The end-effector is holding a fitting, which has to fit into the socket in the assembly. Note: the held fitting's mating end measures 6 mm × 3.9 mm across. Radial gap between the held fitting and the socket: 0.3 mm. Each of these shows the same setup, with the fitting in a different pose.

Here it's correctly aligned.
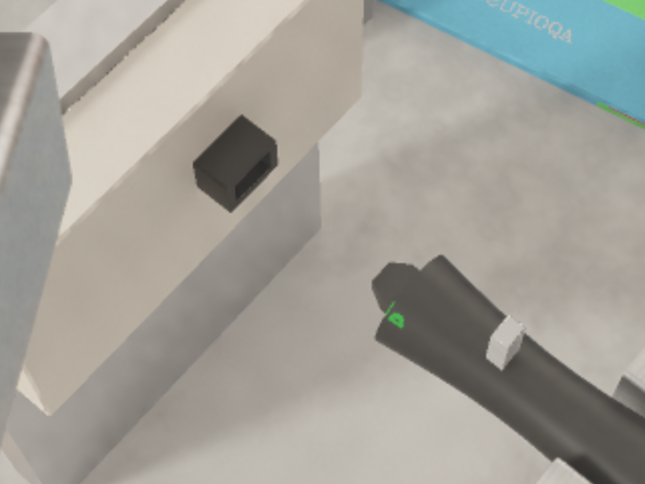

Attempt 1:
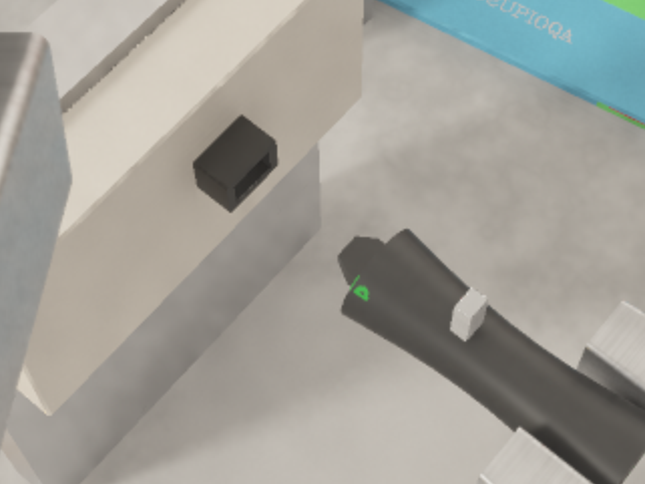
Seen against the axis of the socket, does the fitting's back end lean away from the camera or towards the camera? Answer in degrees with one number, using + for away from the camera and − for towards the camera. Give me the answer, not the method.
0
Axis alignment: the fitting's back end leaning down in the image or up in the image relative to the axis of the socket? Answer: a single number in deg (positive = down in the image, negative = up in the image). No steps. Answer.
0
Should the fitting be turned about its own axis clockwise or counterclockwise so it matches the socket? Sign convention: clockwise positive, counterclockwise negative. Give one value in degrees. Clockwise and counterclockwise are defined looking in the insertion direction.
0
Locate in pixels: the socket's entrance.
(253, 176)
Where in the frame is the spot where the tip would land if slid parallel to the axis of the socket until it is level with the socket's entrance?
(252, 176)

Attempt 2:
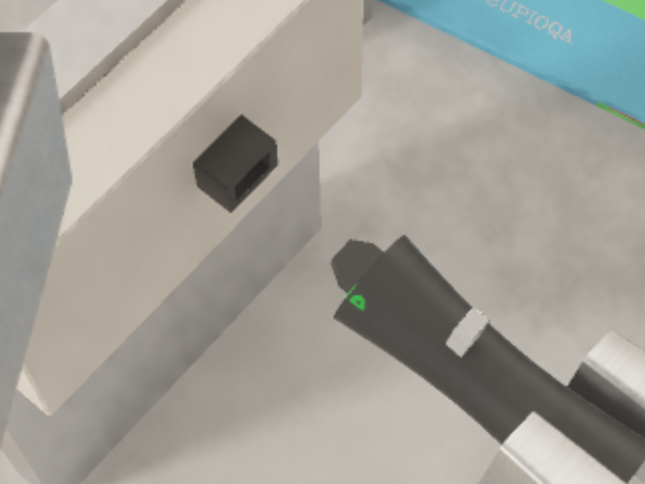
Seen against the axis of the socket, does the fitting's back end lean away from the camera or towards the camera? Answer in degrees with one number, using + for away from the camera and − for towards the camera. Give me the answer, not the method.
7
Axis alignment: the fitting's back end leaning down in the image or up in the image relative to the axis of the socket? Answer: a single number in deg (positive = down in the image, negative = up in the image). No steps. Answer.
3
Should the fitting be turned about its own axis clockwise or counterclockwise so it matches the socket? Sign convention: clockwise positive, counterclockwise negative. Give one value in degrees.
1
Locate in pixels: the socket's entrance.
(253, 176)
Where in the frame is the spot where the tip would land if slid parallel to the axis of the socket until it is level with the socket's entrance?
(242, 176)

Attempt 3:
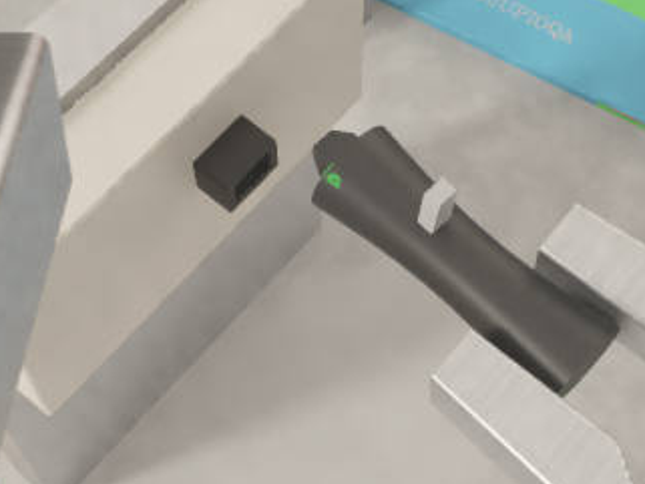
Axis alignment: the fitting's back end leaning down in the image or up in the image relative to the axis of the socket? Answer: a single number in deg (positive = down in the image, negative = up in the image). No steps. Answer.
4
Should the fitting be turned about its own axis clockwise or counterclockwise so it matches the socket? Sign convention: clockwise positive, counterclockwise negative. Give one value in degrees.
-3
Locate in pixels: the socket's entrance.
(253, 176)
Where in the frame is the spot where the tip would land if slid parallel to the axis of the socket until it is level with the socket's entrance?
(295, 121)

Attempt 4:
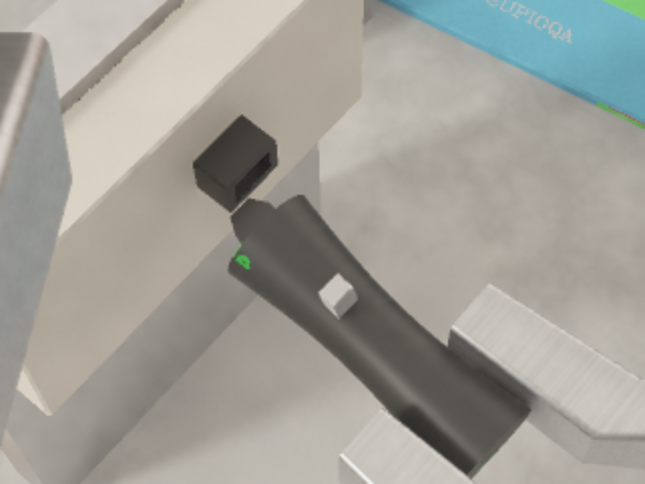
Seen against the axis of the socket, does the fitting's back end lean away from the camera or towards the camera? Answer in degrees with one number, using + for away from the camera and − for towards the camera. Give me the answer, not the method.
2
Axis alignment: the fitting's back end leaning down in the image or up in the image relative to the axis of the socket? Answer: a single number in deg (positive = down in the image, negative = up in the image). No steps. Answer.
6
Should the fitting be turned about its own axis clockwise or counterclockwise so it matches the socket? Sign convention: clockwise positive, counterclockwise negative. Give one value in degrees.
12
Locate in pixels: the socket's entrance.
(253, 176)
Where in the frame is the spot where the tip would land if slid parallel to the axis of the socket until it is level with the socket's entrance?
(229, 200)

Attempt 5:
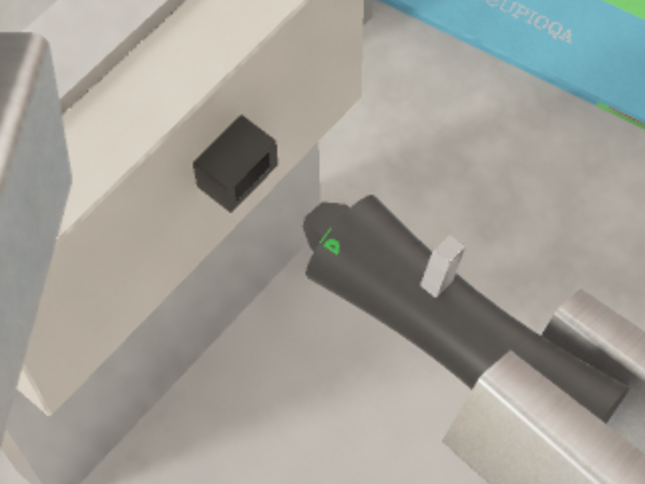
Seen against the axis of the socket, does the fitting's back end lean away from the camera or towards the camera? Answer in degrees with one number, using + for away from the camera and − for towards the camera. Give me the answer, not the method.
0
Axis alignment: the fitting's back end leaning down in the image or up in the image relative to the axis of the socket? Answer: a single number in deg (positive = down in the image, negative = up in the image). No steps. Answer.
0
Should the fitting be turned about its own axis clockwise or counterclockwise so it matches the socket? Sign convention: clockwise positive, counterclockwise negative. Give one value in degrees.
-15
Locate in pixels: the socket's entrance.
(253, 176)
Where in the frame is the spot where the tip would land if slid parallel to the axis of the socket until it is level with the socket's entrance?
(252, 168)

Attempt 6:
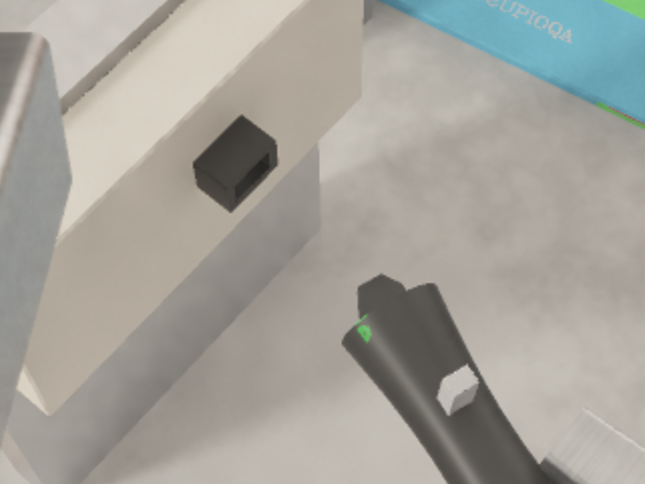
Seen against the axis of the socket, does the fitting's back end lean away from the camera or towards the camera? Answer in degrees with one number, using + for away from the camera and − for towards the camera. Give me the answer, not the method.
-4
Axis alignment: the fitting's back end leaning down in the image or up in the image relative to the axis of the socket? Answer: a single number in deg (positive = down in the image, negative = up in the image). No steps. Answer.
18
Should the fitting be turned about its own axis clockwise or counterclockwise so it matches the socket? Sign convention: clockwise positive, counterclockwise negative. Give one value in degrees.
0
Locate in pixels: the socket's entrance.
(253, 176)
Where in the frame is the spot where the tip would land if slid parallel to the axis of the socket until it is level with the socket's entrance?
(238, 182)

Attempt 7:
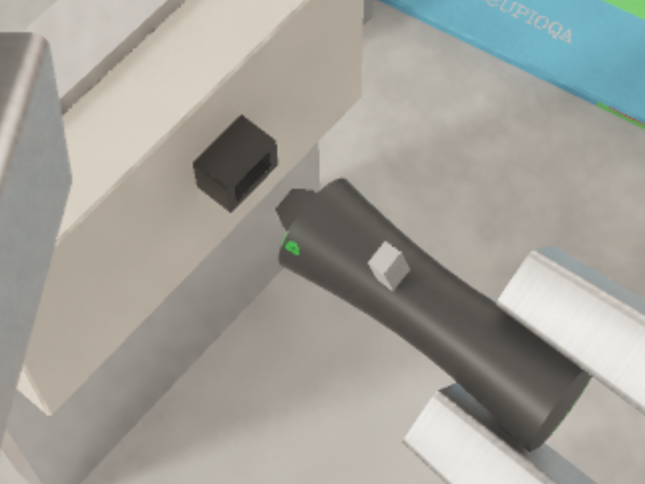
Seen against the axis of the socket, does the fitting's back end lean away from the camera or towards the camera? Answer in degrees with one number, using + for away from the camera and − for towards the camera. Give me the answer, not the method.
-3
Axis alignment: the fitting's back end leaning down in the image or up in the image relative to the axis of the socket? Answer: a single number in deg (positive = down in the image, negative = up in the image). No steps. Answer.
-1
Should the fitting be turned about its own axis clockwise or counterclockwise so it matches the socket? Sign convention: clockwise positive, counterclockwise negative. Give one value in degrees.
12
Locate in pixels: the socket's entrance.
(253, 176)
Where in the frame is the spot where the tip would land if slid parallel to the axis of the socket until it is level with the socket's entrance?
(253, 176)
